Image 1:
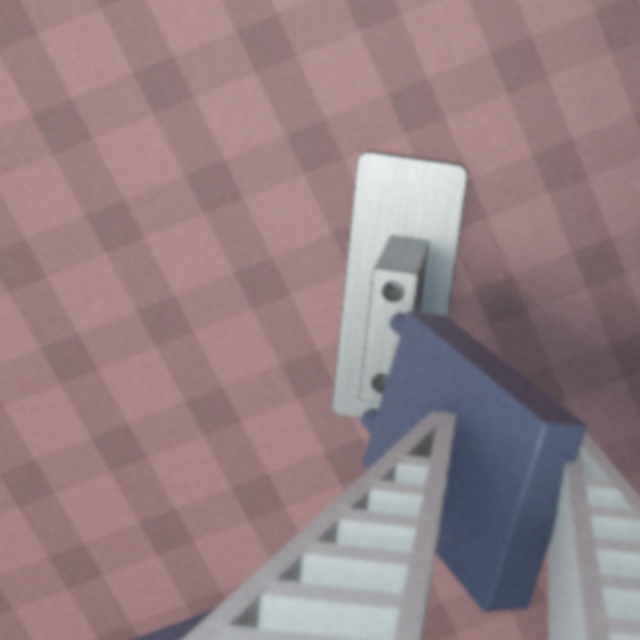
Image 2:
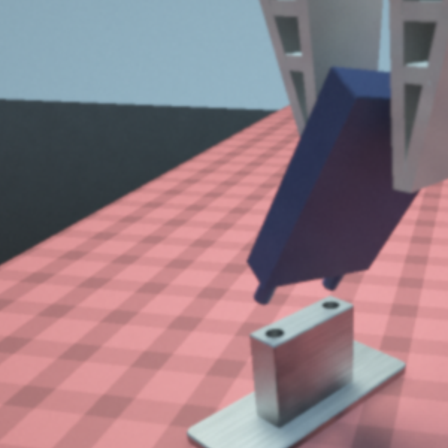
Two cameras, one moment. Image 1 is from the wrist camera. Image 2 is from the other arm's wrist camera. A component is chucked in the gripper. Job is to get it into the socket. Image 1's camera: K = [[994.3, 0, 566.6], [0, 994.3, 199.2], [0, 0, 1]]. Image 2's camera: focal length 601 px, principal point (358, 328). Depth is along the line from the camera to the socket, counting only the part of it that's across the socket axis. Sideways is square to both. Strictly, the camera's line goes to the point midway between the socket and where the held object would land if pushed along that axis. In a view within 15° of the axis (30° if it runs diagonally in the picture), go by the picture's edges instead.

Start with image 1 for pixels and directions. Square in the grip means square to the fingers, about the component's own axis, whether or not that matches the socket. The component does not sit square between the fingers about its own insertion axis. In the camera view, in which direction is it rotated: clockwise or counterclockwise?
Clockwise

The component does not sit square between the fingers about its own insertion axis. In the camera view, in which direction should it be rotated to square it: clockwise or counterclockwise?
Counterclockwise

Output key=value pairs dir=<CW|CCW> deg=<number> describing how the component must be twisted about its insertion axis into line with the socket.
dir=CCW deg=11

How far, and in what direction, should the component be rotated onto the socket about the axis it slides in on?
11 degrees counterclockwise

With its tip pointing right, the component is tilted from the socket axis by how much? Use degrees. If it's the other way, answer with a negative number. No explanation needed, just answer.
-30

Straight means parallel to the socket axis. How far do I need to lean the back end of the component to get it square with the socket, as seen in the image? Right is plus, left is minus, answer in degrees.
-30°

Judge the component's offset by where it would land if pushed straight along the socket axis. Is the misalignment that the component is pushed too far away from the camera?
Yes

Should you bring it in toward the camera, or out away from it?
In toward the camera
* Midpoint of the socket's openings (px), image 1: (387, 338)
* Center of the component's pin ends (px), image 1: (383, 368)
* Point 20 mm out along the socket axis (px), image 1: (374, 373)
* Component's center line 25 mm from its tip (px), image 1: (432, 417)
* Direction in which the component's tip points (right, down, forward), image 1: [-0.55, -0.25, 0.80]
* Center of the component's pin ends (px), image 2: (296, 292)
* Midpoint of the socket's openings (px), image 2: (304, 318)
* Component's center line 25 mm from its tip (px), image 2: (331, 228)
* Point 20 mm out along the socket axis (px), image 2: (301, 253)
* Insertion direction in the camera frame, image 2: [-0.01, 0.88, 0.48]
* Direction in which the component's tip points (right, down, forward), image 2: [-0.42, 0.59, 0.69]
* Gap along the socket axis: 9.7 mm
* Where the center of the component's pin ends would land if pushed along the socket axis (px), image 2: (297, 323)
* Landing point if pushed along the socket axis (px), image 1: (389, 351)

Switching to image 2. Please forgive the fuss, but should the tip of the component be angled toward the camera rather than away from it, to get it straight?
Yes

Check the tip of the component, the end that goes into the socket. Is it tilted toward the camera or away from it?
Away from it

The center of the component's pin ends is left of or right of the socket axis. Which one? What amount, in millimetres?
Left, 1.9 mm
